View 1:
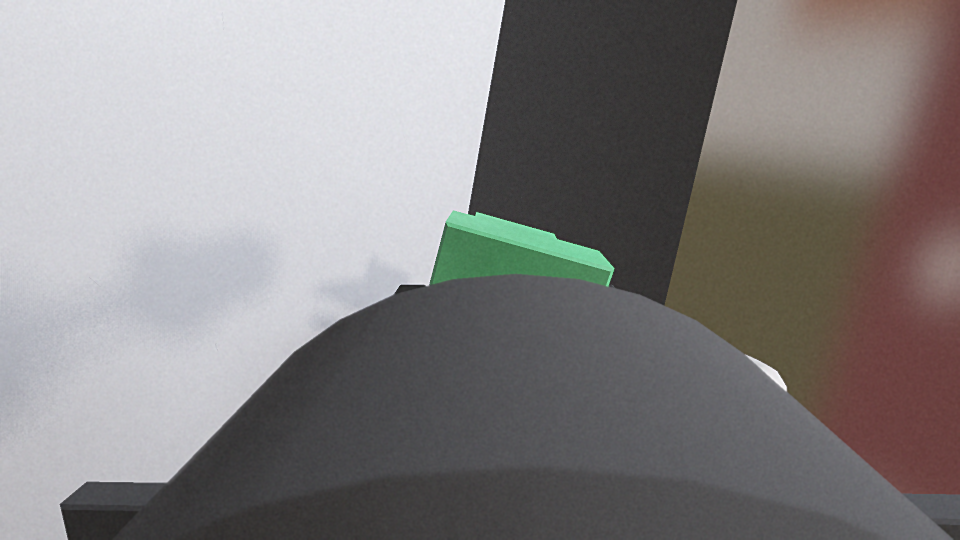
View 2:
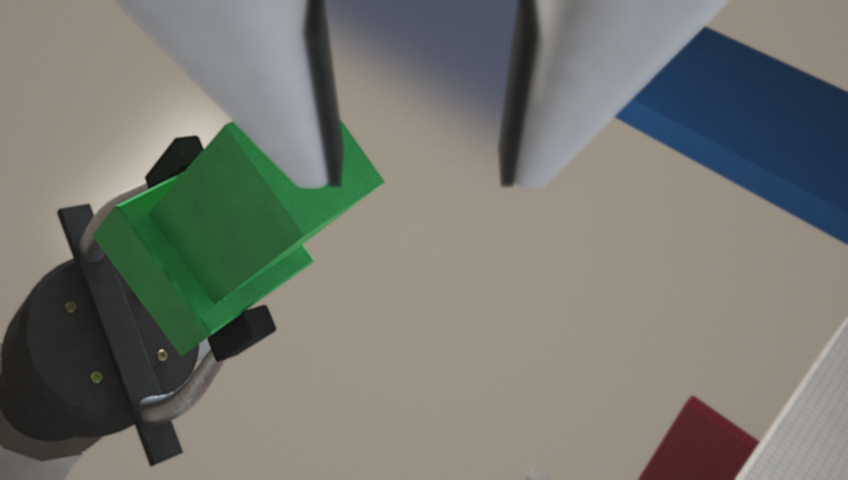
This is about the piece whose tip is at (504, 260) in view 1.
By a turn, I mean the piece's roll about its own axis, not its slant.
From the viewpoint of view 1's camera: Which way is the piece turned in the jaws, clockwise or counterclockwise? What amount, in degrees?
16° clockwise
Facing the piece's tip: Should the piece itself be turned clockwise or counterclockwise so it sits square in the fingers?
Clockwise
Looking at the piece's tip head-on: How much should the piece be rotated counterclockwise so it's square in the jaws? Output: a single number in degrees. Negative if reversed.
-16
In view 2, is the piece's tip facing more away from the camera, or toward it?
Toward
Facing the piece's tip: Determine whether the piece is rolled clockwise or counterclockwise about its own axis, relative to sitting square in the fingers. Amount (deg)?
16° counterclockwise
